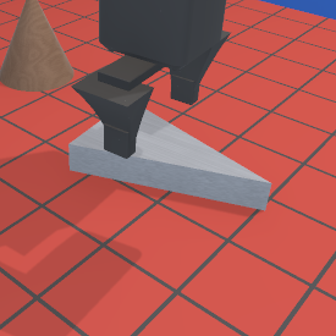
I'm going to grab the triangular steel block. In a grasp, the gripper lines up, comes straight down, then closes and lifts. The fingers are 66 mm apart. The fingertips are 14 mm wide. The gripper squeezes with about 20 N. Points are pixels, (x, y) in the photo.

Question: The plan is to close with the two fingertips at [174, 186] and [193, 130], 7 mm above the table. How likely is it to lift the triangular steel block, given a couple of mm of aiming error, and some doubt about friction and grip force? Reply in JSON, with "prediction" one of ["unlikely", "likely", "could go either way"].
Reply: {"prediction": "could go either way"}
